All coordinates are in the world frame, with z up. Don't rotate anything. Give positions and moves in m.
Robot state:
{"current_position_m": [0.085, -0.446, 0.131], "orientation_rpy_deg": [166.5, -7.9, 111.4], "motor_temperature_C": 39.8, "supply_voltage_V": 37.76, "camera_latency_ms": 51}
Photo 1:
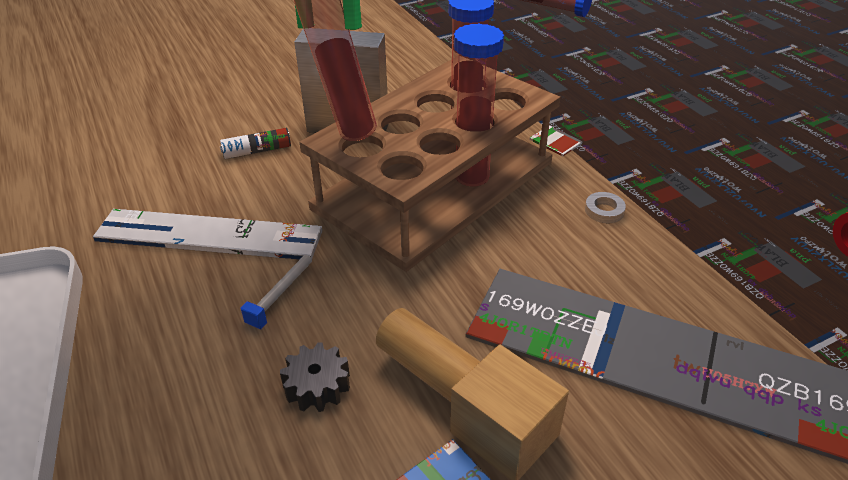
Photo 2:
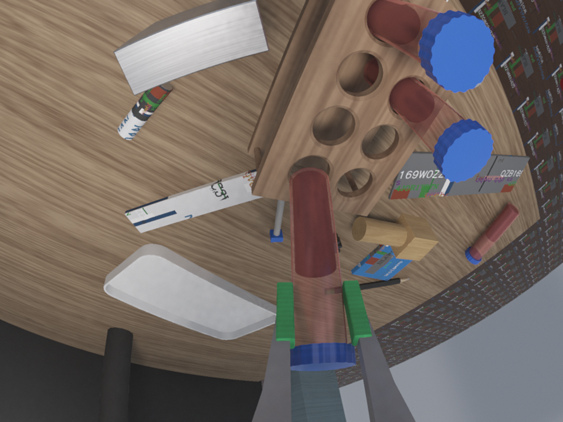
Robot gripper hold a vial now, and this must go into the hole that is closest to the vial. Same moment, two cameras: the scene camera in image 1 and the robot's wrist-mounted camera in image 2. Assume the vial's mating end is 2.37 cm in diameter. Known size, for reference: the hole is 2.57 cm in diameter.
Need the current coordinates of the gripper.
[0.085, -0.446, 0.131]
